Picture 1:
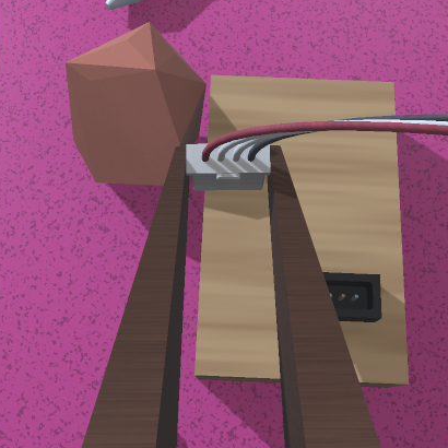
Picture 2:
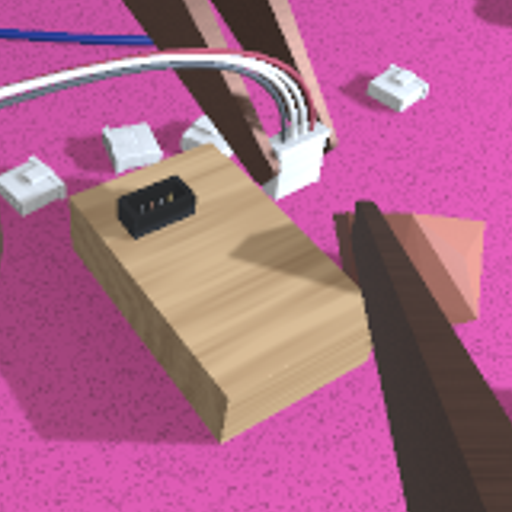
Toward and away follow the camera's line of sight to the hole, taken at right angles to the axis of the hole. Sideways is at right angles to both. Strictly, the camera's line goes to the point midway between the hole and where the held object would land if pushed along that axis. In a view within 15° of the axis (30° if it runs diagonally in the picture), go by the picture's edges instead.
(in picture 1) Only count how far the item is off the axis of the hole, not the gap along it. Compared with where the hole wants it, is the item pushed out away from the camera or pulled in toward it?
Pushed out

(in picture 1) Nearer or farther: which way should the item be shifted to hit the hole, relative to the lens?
Nearer

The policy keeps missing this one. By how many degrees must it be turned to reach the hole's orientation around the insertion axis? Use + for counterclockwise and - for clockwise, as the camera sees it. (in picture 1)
-3°

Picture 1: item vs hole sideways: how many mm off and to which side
31 mm, left

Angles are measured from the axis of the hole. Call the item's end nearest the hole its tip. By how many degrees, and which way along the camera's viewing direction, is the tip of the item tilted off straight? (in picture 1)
5° away from the camera

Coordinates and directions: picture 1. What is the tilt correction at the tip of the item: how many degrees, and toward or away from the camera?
5° toward the camera

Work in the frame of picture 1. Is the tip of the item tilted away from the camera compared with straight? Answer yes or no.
yes
